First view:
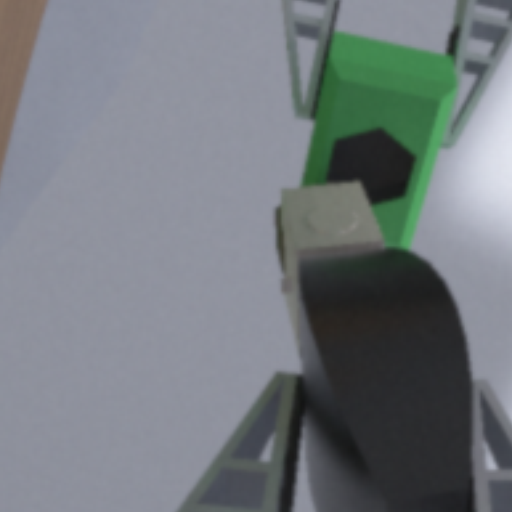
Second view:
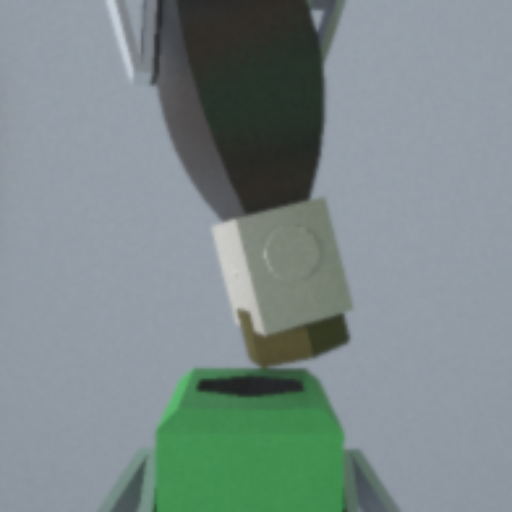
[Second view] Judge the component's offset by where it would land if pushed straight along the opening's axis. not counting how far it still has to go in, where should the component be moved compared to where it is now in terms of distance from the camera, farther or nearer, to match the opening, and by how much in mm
nearer, 11 mm

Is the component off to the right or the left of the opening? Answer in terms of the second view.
It's off to the right.

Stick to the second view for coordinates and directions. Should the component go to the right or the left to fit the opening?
It should go to the left.

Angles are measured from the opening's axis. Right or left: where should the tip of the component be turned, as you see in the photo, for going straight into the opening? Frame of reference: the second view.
left

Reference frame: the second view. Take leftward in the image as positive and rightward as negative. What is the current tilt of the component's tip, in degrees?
-14°

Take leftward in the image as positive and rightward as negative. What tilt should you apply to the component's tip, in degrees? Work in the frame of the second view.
14°
